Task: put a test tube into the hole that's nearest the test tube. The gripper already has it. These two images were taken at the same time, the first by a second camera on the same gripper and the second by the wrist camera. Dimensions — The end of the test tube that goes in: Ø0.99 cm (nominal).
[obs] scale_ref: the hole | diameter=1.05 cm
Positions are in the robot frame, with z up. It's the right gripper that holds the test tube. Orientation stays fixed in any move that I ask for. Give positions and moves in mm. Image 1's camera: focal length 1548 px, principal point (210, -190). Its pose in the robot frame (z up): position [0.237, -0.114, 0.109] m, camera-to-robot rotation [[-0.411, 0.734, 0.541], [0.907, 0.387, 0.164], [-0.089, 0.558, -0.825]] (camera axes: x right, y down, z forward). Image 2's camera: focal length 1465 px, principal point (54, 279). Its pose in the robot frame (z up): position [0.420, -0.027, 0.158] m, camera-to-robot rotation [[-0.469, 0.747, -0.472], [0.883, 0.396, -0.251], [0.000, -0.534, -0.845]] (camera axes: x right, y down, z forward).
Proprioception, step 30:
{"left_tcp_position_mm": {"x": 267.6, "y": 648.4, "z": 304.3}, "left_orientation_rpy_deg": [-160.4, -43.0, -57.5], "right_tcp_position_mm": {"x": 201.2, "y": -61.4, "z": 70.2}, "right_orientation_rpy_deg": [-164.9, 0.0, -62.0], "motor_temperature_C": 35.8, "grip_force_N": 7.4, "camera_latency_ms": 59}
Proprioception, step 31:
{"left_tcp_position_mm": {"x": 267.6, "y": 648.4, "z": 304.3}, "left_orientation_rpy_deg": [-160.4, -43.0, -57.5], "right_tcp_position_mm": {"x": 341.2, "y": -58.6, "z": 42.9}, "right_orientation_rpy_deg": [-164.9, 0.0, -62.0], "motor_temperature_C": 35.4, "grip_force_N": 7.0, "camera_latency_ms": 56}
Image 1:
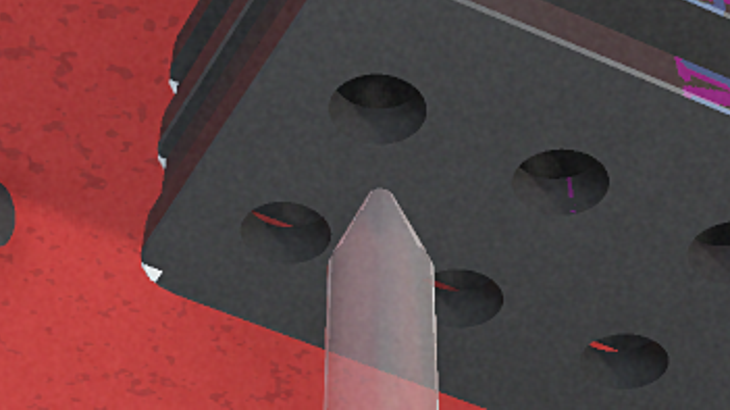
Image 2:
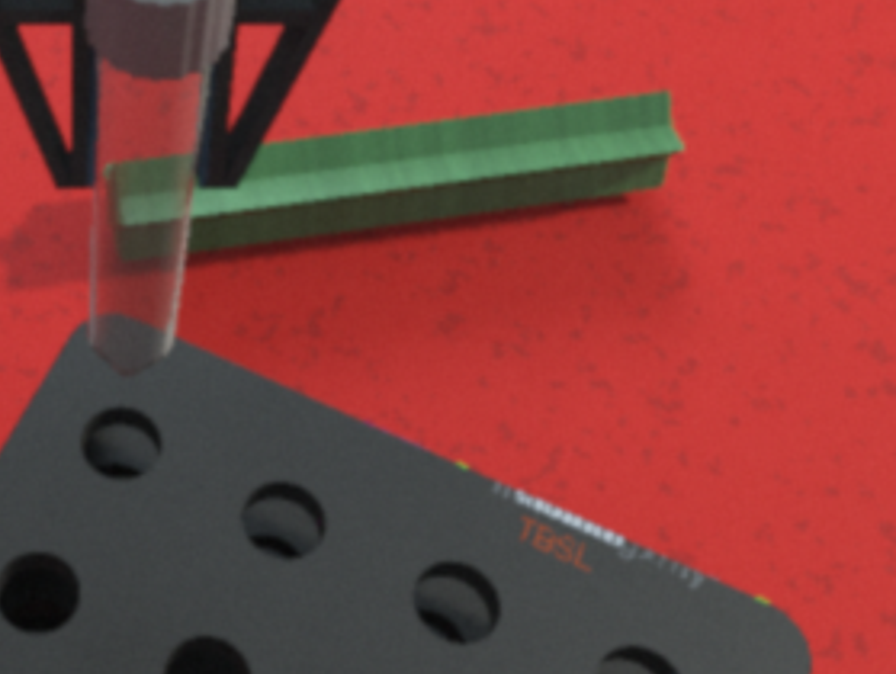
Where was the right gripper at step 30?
{"x": 201.2, "y": -61.4, "z": 70.2}
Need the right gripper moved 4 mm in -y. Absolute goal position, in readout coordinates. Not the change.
{"x": 341.2, "y": -62.6, "z": 42.9}
